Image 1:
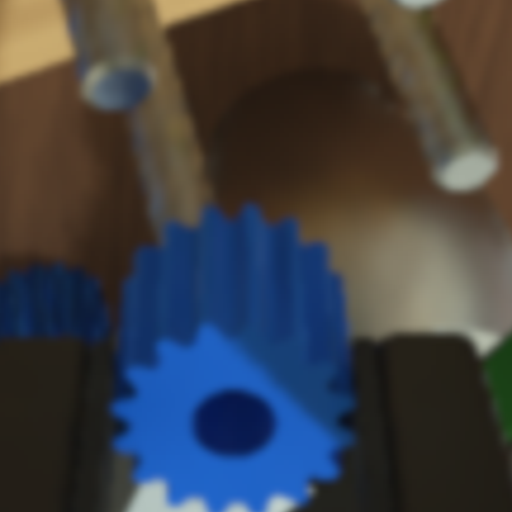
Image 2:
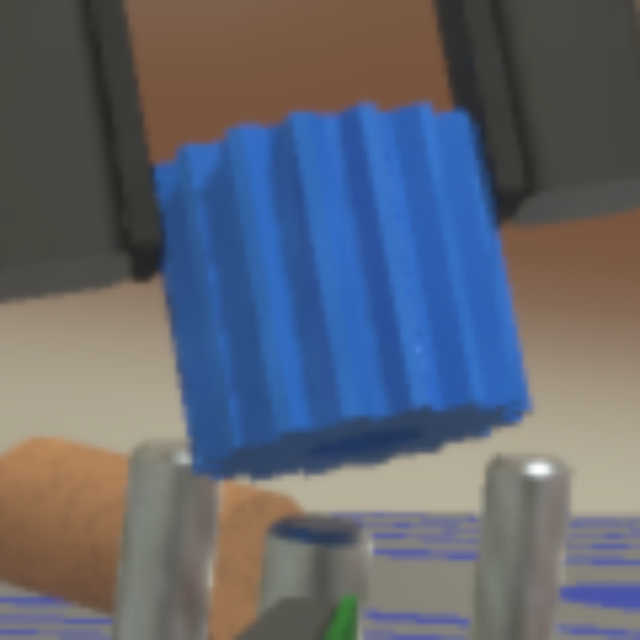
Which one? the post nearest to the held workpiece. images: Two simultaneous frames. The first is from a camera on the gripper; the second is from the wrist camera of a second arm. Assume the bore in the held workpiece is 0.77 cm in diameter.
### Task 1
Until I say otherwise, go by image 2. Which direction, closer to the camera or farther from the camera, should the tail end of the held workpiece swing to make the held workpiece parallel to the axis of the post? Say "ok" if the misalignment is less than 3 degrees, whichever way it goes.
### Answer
Closer
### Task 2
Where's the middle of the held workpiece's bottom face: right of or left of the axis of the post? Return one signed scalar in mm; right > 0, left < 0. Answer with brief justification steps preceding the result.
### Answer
Leading end at (364, 443), post at (320, 523)
Gap along the axis ≈ 5.2 mm
Pushed straight on, it lands at (355, 523)
Its miss has a component of 34.9 px right
Scale that way ≈ 15.74 px/mm
Offset = 34.9 / 15.74 = 2.2 mm
Answer: 2.2
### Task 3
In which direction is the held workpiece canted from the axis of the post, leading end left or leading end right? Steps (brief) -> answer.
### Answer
Leading end at (364, 443)
10 mm back along its center line: (338, 292)
If it were straight, that would be at (381, 288)
The difference has a component of 42.6 px left
At about 15.63 px/mm, that's 42.6 / 15.63 = 2.7 mm
Its tail end leans asin(2.7 / 10) = 16° that way, so its leading end points right
Answer: Right
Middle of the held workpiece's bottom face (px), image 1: (234, 299)
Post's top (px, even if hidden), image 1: (198, 266)
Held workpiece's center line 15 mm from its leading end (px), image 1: (233, 393)
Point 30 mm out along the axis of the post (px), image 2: (371, 54)
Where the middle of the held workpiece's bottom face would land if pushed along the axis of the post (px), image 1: (221, 257)
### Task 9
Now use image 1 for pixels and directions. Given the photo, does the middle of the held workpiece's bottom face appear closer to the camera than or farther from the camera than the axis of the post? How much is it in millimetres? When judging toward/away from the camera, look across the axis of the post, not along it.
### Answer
Closer, 0.3 mm
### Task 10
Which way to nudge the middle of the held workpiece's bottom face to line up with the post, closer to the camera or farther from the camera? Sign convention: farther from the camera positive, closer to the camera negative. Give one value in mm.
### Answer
0.3
